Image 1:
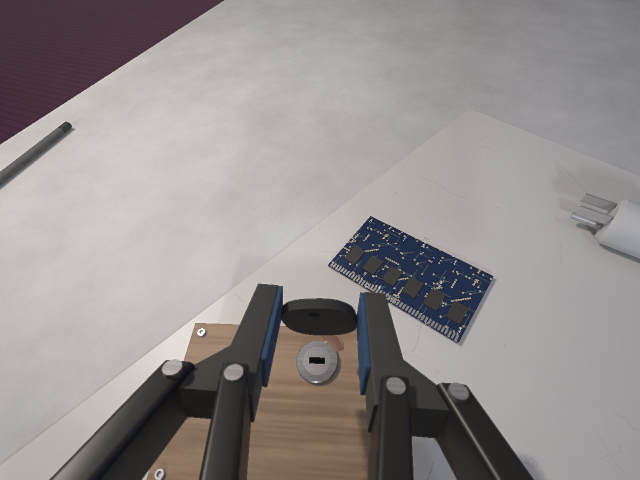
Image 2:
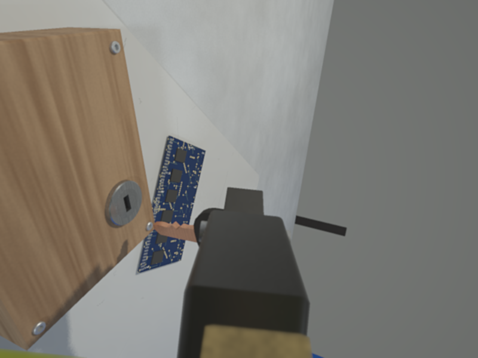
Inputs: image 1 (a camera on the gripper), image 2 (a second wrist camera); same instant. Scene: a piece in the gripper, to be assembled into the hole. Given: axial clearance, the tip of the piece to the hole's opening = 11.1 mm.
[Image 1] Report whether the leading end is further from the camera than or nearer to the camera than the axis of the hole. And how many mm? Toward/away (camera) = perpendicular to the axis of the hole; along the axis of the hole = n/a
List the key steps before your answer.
Image 1: leading end at (337, 348), hole at (316, 360)
Image 2: leading end at (155, 225), hole at (127, 203)
Let g be the gap along the axis, d the offset away from image 1's camera, and s the offset to the right in image 1
s ≈ 9.8 mm
In image 1 it looks 2.7 mm out along the axis: 0.32 g + 0.94 d - 0.09 s = 2.7
In image 2 it looks 13.7 mm out along the axis: 0.78 g + 0.36 d + 0.51 s = 13.7
Solving: g = 11.1 mm, d = 0.0 mm
=> 0.0 mm
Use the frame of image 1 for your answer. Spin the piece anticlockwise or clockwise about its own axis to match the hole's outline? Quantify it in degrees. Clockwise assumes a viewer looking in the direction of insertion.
0°
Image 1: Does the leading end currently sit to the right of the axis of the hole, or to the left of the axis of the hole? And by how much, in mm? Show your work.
Leading end at (337, 348), hole at (316, 360)
Gap along the axis ≈ 11.1 mm
Pushed straight in, it lands at (338, 357)
Its miss has a component of 21.4 px to the right
Scale that way ≈ 2.18 px/mm
Offset = 21.4 / 2.18 = 9.8 mm
=> right, 9.8 mm
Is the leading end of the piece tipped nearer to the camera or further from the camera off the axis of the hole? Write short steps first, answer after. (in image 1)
Leading end at (337, 348)
30 mm back along its center line: (322, 323)
If it were straight, that would be at (335, 318)
The difference has a component of 2.1 px nearer to the camera
At about 2.58 px/mm, that's 2.1 / 2.58 = 0.8 mm
Its rear end leans asin(0.8 / 30) = 2° that way, so its leading end points further from the camera
=> further
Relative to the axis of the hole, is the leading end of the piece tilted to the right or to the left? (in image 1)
right
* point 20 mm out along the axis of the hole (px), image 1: (313, 344)
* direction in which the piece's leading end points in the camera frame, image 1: [0.22, 0.56, 0.80]
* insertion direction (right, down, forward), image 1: [0.07, 0.61, 0.79]
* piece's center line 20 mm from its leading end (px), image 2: (193, 233)
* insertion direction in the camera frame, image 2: [-0.92, -0.20, 0.35]
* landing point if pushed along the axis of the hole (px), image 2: (134, 219)
